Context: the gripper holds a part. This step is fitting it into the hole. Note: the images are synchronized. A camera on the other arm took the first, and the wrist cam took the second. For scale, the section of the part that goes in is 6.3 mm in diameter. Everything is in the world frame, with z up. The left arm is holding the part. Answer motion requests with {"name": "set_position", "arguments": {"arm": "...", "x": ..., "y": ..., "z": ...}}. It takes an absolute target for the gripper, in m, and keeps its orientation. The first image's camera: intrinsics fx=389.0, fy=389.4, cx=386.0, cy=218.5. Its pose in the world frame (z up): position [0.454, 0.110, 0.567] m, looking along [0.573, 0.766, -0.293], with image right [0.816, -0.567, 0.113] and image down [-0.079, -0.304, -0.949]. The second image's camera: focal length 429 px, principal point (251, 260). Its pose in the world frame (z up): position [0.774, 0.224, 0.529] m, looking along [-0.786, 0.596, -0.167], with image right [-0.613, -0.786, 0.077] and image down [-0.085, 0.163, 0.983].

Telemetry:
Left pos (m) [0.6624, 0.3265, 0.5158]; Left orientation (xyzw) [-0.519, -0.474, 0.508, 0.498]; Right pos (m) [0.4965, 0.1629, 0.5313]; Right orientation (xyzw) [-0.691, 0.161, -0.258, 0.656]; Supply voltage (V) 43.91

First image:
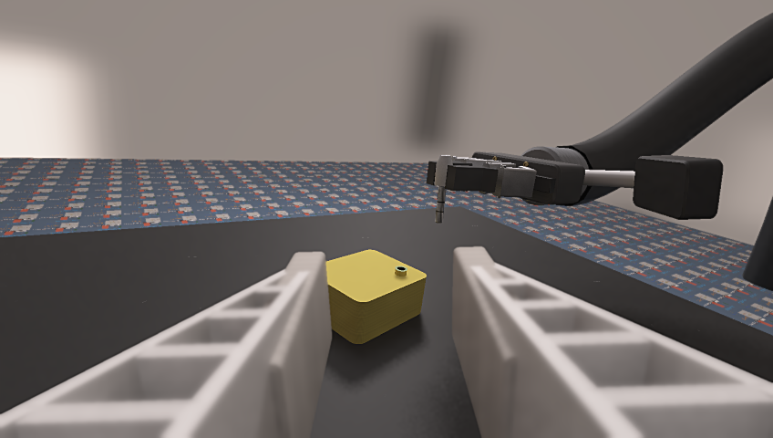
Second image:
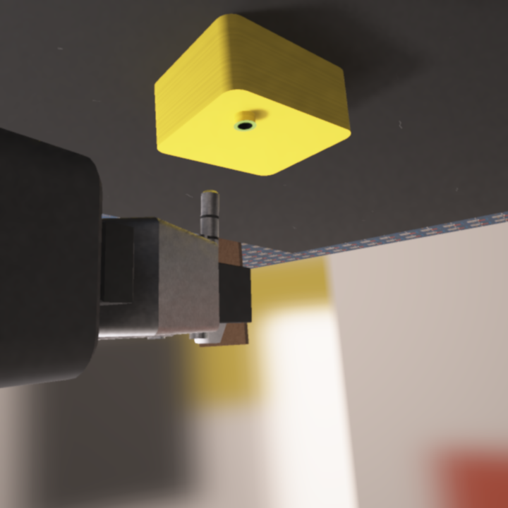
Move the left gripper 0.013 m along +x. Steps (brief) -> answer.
Now at [0.6624, 0.3265, 0.5158]
Move by [0.0130, 0.0000, 0.0000]
x: 0.6624 + 0.0130 = 0.6754
y: 0.3265 + 0.0000 = 0.3265
z: 0.5158 + 0.0000 = 0.5158
So: {"name": "set_position", "arguments": {"arm": "left", "x": 0.6754, "y": 0.3265, "z": 0.5158}}
